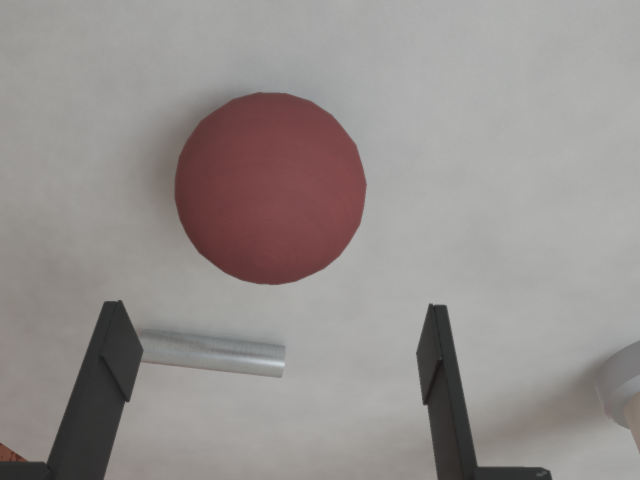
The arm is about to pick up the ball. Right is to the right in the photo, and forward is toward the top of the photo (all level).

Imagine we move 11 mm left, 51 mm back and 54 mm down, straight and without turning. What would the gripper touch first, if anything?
Nothing
